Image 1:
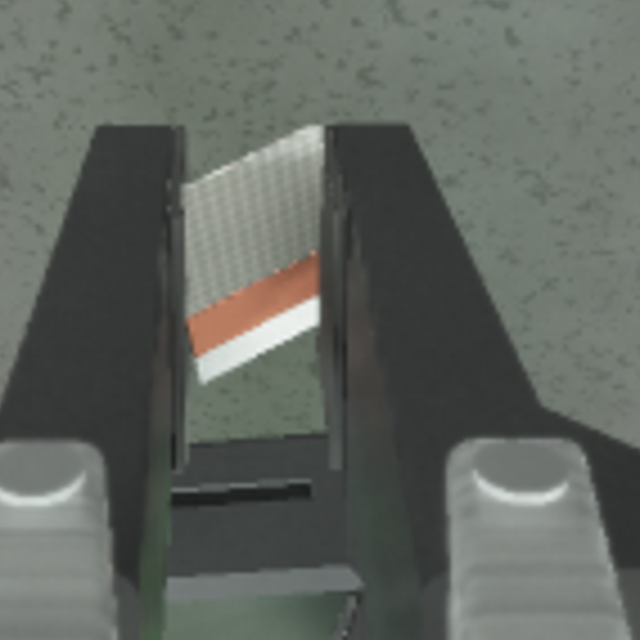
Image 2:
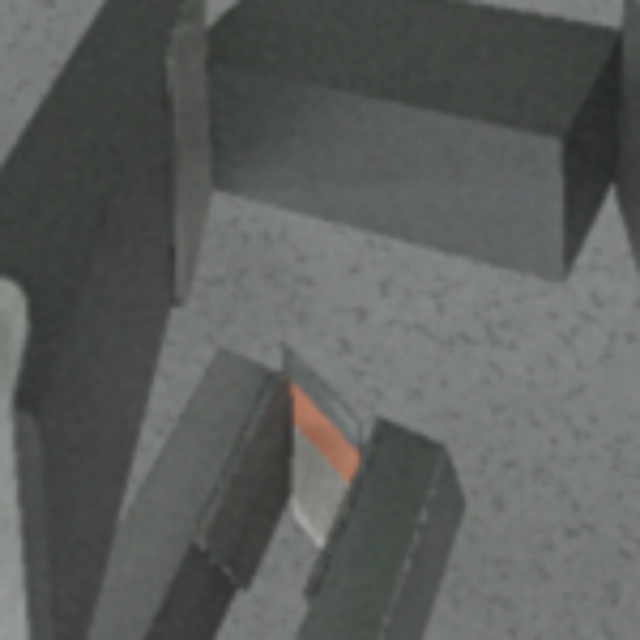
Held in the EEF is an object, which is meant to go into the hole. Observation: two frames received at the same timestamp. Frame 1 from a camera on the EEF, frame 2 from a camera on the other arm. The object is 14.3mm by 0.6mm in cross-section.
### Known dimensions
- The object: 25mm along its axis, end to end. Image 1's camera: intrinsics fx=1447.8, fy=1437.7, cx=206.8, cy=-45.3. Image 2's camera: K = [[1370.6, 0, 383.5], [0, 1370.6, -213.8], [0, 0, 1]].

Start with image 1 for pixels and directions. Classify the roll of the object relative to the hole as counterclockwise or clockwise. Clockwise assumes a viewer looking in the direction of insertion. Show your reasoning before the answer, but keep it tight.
Across its tip, its midline runs from (200, 381) to (339, 308)
Matched to the hole, that would run from (191, 349) to (350, 338)
So it's rolled about 27° counterclockwise
So: counterclockwise

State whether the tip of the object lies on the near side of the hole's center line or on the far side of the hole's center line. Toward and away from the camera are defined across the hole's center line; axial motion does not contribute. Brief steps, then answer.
Image 1: tip at (270, 344), hole at (236, 493)
Image 2: tip at (320, 380), hole at (366, 166)
Let g be the gap along the axis, d the offset away from image 1's camera, and s the offset to the right in image 1
s ≈ 6.5 mm
In image 1 it looks 11.3 mm out along the axis: 0.5 g + 0.87 d - 0.04 s = 11.3
In image 2 it looks 21.2 mm out along the axis: 0.8 g - 0.46 d - 0.39 s = 21.2
Solving: g = 28.0 mm, d = -2.8 mm
So: near side

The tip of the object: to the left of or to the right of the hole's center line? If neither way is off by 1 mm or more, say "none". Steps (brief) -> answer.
Tip at (270, 344), hole at (236, 493)
Gap along the axis ≈ 28.0 mm
Pushed straight in, it lands at (303, 503)
Its miss has a component of 63.8 px right
Scale that way ≈ 9.79 px/mm
Offset = 63.8 / 9.79 = 6.5 mm
So: right

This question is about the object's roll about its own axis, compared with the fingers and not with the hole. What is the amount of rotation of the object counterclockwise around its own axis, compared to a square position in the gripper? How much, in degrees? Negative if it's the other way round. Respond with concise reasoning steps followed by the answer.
Across its tip, its midline runs from (200, 381) to (339, 308)
Square in the fingers, that would run from (191, 349) to (350, 339)
So it's rolled about 27° counterclockwise
So: 27
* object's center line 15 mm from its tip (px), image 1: (254, 242)
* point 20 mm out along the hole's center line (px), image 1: (207, 385)
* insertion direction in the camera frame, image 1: [0.15, 0.75, 0.64]
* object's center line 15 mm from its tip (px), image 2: (326, 487)
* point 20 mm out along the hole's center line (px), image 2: (380, 328)
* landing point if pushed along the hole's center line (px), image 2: (295, 160)

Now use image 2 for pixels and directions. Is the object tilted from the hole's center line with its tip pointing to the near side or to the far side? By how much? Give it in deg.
0°
